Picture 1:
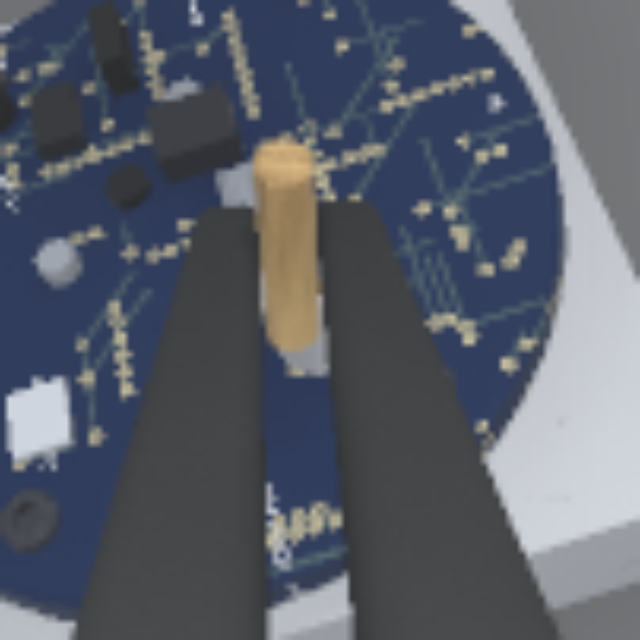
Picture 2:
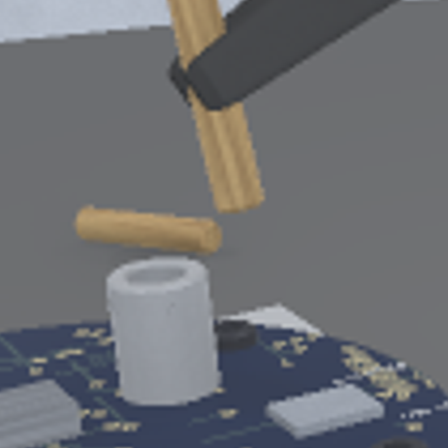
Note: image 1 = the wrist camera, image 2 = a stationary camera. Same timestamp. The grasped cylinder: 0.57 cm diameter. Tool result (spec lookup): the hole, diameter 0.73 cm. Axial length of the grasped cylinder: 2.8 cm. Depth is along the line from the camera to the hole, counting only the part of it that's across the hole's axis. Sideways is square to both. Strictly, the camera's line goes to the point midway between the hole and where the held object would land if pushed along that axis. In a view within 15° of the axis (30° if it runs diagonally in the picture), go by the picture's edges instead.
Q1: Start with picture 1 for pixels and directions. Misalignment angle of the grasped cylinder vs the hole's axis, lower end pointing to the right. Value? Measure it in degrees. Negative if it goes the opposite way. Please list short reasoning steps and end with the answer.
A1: Lower end at (293,330)
20 mm back along its center line: (286,212)
If it were straight, that would be at (245,230)
The difference has a component of 45.2 px to the right
At about 10.43 px/mm, that's 45.2 / 10.43 = 4.3 mm
Its back end leans asin(4.3 / 20) = 12° that way, so its lower end points to the left
So: -12

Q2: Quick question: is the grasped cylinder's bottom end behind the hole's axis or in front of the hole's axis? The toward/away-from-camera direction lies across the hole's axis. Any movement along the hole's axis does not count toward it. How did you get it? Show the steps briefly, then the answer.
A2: Picture 1: lower end at (293,330), hole at (296,268)
Picture 2: lower end at (241,209), hole at (155,273)
Let g be the gap along the axis, d the offset away from picture 1's camera, and s the offset to the right in picture 1
s ≈ -3.2 mm
In picture 1 it looks -5.7 mm out along the axis: 0.55 g + 0.84 d + 0.01 s = -5.7
In picture 2 it looks 6.1 mm out along the axis: 0.95 g - 0.14 d + 0.27 s = 6.1
Solving: g = 5.8 mm, d = -10.5 mm
So: In front

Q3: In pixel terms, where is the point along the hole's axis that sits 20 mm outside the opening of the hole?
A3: (252,170)

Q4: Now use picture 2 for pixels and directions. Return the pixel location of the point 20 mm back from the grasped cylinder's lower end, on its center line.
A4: (201,37)

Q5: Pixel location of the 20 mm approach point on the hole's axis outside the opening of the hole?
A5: (133,104)

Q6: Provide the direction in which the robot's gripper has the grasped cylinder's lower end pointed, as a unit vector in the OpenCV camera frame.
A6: [0.21, 0.94, 0.28]

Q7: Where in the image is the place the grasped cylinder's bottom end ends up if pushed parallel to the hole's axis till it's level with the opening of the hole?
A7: (246,256)

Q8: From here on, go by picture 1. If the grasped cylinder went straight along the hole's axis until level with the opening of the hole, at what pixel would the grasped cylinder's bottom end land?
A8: (305,356)

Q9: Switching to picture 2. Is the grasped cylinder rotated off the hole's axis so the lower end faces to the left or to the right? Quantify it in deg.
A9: Right, 6°

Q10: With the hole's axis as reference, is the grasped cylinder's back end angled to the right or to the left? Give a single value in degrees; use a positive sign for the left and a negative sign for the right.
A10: 6

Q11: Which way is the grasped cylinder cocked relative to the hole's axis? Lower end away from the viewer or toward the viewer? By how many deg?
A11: Toward, 11°

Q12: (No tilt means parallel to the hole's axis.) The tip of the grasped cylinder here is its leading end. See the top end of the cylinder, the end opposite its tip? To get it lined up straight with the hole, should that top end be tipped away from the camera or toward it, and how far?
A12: Toward the camera, 11 degrees.
